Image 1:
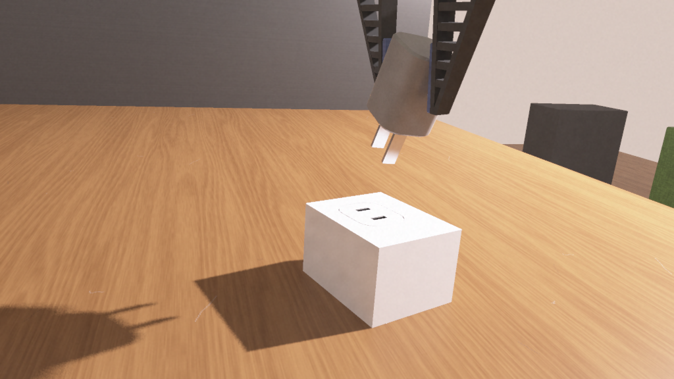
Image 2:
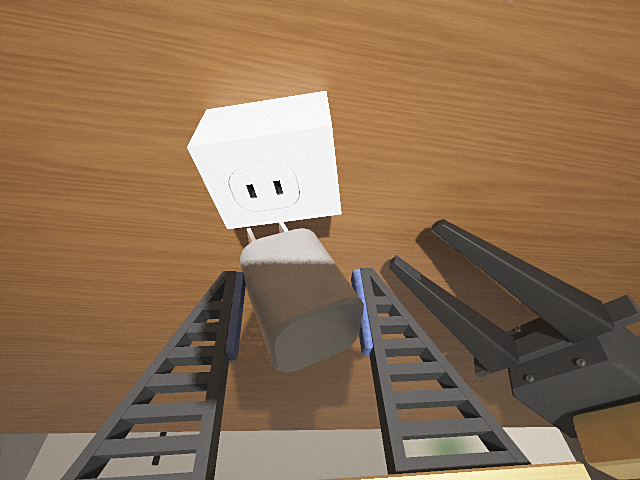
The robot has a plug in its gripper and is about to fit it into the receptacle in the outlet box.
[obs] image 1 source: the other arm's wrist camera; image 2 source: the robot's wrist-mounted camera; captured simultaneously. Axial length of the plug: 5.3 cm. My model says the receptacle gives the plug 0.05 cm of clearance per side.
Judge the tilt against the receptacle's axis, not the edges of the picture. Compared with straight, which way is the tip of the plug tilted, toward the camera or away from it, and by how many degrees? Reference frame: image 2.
Away from the camera, 11°
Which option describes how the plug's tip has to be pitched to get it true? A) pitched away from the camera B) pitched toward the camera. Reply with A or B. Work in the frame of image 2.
B
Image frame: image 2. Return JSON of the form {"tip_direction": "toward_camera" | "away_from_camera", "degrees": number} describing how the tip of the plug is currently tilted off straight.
{"tip_direction": "away_from_camera", "degrees": 11}
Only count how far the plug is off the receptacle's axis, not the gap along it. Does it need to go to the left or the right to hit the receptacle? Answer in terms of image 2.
left
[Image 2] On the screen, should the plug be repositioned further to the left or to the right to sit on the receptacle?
It should be repositioned further to the left.
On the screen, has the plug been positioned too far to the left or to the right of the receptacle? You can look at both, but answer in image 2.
It has been positioned too far to the right.
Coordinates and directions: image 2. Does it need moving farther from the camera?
Yes.
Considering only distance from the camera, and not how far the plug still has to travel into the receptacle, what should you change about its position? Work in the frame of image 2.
Move it farther from the camera
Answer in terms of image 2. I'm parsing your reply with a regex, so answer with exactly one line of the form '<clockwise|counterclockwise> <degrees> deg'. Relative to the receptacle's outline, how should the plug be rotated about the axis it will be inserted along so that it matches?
counterclockwise 10 deg
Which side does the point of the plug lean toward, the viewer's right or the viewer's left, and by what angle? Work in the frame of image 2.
The viewer's left, 20°
